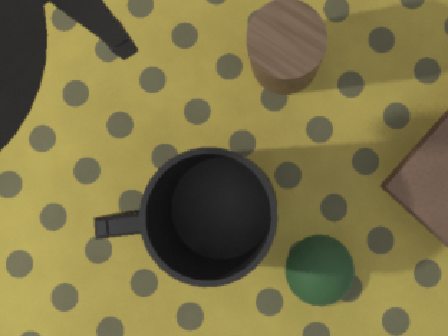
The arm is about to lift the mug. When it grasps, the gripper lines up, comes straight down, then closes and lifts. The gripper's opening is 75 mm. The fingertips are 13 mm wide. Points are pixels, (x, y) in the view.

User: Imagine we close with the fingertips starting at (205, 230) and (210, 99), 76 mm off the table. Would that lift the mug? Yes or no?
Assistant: Yes
